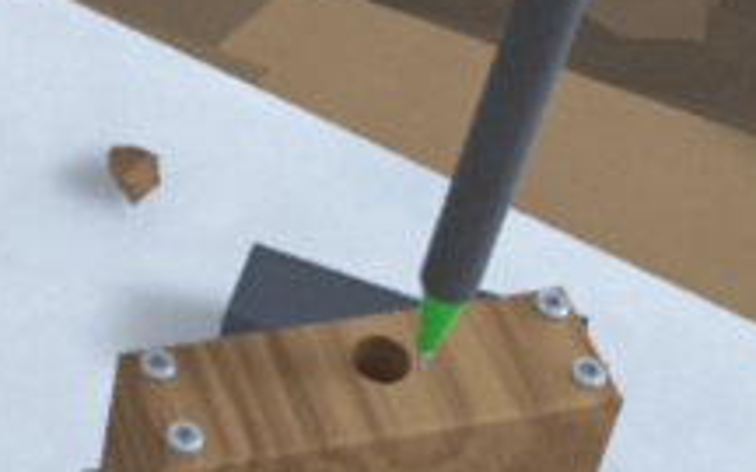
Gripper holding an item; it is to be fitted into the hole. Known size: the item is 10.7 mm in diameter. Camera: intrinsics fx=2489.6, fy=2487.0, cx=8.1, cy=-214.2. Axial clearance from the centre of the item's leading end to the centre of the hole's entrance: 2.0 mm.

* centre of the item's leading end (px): [417, 367]
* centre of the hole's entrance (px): [380, 359]
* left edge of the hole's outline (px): [351, 349]
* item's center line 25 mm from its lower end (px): [449, 280]
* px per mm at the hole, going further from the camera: 4.2
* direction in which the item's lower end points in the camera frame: [-0.11, 0.76, 0.64]
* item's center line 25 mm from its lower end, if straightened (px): [443, 276]
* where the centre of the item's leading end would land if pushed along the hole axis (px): [415, 374]
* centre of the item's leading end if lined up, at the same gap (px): [382, 352]
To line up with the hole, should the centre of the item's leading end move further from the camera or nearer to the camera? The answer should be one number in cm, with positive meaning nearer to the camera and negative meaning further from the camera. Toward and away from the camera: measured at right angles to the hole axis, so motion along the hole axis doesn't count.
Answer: -0.10
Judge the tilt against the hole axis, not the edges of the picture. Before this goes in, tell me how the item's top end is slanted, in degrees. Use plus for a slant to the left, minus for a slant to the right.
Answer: -2°
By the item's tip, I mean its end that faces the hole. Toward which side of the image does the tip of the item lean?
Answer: Left
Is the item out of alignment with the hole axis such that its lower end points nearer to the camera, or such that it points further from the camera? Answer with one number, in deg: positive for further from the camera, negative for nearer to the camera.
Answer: 1
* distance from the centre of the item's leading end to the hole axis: 0.68 cm
